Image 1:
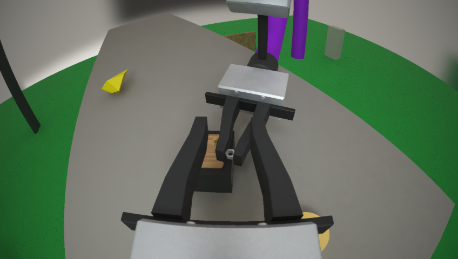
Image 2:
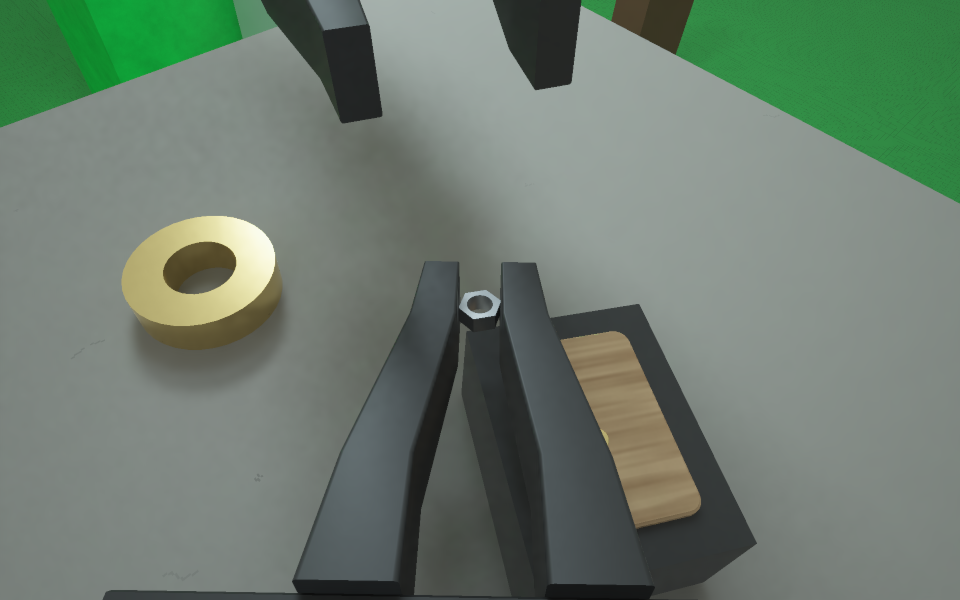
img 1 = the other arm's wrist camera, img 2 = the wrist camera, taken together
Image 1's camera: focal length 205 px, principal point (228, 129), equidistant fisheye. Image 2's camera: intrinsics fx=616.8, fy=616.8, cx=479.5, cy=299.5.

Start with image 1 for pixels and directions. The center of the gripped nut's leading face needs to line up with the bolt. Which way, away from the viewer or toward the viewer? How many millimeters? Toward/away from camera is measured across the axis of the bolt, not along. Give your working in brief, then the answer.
Image 1: bottom at (230, 155), bolt at (214, 138)
Image 2: bottom at (479, 318), bolt at (597, 438)
Let g be the gap along the axis, d the offset away from image 1's camera, and s the offset to the right in image 1
s ≈ 15.6 mm
In image 1 it looks -20.4 mm out along the axis: 0.73 g + 0.69 d - 0.03 s = -20.4
In image 2 it looks 13.3 mm out along the axis: 0.48 g - 0.53 d - 0.7 s = 13.3
Solving: g = 8.6 mm, d = -37.9 mm
Answer: 37.9 mm away
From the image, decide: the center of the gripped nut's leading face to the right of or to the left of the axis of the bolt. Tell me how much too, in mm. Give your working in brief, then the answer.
Bottom at (230, 155), bolt at (214, 138)
Gap along the axis ≈ 8.5 mm
Pushed straight on, it lands at (230, 160)
Its miss has a component of 13.4 px to the right
Scale that way ≈ 0.86 px/mm
Offset = 13.4 / 0.86 = 15.6 mm
Answer: 15.6 mm right
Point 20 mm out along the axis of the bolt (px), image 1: (213, 126)
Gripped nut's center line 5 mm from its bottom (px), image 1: (230, 153)
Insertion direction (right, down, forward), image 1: [0.05, 0.75, 0.66]
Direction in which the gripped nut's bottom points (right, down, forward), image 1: [0.04, 0.64, 0.77]
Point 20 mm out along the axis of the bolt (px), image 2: (617, 398)
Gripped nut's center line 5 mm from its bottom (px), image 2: (479, 304)
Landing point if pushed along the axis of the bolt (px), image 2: (477, 336)
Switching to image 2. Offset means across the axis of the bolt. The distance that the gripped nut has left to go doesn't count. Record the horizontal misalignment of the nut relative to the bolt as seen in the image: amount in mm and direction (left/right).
36.1 mm left
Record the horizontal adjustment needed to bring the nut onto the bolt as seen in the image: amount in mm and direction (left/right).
36.1 mm right
